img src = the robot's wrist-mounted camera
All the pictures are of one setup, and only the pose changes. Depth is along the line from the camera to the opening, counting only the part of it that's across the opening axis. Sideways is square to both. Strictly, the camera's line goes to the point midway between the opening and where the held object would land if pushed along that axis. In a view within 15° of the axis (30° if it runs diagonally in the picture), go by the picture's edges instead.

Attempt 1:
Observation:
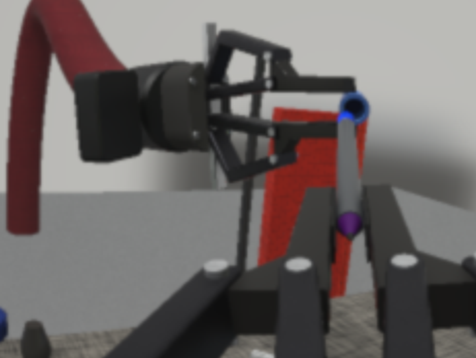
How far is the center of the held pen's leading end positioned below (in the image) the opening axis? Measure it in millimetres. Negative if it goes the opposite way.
3.6
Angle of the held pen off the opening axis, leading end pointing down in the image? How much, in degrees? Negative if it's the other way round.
-7.6
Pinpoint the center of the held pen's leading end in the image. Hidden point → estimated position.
(346, 119)
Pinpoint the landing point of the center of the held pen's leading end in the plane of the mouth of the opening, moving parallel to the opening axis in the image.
(346, 117)

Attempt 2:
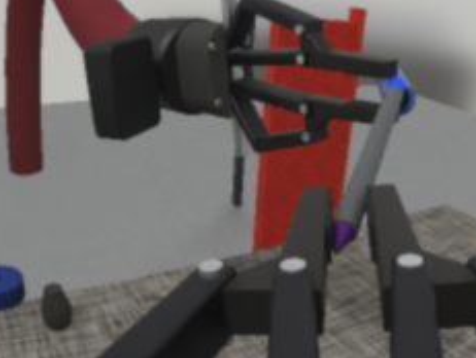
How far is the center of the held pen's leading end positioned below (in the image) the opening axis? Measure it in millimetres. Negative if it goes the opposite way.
-7.1
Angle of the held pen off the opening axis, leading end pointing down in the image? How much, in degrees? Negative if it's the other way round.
-6.0
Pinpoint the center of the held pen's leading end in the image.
(397, 84)
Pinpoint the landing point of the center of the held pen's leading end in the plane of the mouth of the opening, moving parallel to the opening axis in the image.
(397, 84)

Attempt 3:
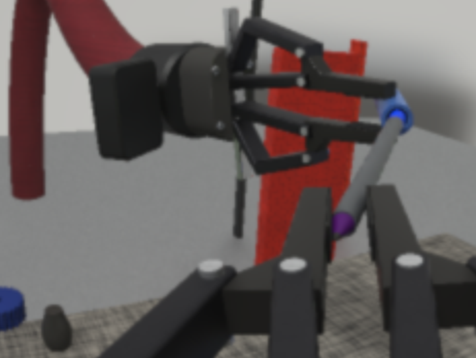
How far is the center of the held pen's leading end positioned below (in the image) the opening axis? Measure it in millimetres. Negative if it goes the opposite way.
-1.7
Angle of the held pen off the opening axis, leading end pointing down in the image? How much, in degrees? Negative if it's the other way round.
-0.8
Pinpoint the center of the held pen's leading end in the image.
(398, 117)
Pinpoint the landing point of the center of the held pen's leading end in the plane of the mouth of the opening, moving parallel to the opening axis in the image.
(397, 116)

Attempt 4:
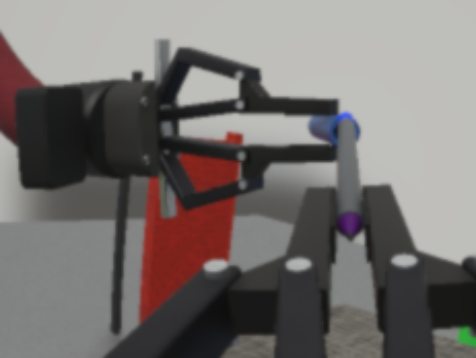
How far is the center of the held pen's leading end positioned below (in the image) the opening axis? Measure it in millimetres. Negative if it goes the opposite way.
-6.1
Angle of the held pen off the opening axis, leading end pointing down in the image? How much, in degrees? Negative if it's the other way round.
-10.4
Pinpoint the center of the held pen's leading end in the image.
(346, 119)
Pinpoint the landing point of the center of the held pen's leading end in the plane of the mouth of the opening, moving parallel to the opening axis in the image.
(342, 118)

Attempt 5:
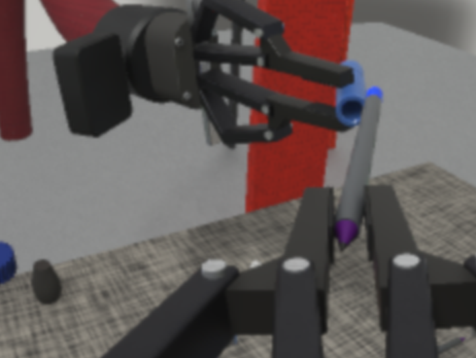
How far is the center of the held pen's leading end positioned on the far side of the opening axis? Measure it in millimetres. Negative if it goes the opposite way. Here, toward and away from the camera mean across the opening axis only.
-7.2
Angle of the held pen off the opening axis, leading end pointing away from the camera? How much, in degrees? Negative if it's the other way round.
4.5
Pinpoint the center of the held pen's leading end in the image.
(374, 93)
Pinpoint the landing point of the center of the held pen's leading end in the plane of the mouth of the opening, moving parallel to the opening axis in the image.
(374, 93)

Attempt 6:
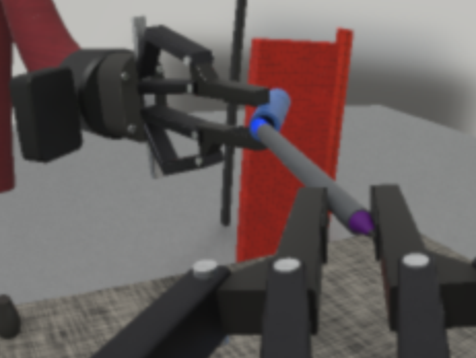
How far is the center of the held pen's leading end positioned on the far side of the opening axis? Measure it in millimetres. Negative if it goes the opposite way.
-2.9
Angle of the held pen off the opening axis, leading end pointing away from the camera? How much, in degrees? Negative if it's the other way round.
12.2
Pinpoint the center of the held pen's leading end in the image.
(258, 126)
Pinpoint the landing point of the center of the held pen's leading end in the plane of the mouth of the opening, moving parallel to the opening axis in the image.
(262, 118)

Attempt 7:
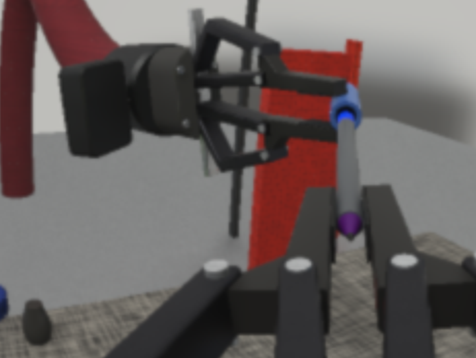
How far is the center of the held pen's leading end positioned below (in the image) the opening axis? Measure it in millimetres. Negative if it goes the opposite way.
0.0
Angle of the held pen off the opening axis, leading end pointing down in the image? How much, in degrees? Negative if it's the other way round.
0.0
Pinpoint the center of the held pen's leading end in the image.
(346, 119)
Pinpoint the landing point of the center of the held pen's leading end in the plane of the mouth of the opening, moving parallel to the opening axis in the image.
(345, 116)

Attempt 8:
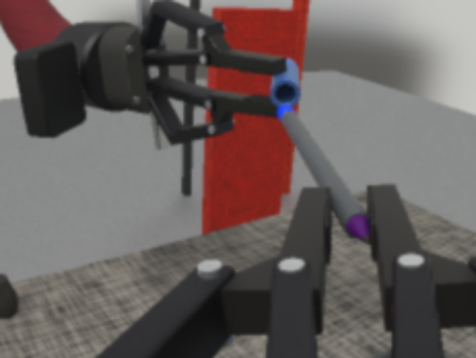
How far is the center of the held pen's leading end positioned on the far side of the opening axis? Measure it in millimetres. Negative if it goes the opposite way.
0.4
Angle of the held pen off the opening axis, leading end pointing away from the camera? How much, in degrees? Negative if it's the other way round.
2.8
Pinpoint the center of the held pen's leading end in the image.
(284, 111)
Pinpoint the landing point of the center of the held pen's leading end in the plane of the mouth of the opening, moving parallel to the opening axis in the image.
(285, 95)
